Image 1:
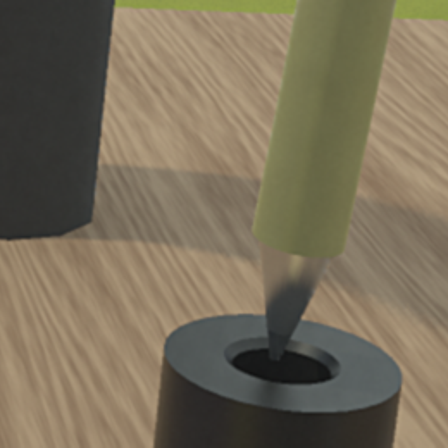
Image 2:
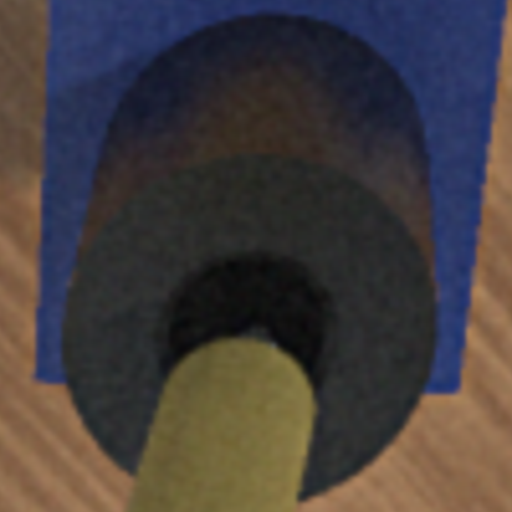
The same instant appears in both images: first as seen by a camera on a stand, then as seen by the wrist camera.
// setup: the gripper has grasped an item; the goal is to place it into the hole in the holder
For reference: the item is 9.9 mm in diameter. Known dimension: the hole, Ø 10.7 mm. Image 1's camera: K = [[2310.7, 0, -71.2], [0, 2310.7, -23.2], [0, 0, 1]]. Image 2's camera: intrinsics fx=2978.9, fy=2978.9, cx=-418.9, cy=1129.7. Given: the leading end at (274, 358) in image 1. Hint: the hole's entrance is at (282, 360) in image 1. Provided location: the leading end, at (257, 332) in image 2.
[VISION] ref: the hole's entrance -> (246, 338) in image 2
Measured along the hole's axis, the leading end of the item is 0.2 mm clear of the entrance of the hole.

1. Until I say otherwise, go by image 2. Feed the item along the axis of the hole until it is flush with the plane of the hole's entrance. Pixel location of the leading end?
(257, 331)
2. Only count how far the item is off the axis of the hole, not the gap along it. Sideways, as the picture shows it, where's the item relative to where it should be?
Too far right
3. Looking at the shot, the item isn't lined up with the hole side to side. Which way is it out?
Right
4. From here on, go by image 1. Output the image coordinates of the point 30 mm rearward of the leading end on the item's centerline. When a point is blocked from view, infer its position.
(327, 95)
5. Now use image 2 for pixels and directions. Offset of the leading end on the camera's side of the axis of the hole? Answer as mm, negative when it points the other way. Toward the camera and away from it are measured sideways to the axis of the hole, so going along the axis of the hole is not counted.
0.5
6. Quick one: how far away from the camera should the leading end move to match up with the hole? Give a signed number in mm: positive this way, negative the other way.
0.5
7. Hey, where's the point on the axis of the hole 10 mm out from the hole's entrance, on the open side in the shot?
(242, 392)
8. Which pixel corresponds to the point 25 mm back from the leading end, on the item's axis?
(217, 482)
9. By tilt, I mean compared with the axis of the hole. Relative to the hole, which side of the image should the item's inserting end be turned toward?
Left
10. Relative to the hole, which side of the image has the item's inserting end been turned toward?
Right
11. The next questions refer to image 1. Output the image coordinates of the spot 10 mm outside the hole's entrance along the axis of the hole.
(292, 273)
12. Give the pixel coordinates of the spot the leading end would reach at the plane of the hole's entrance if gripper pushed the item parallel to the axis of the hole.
(274, 360)
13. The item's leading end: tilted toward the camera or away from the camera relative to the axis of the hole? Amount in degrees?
0°
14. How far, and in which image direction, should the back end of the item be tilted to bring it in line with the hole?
4° to the left
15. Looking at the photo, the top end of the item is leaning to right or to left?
right
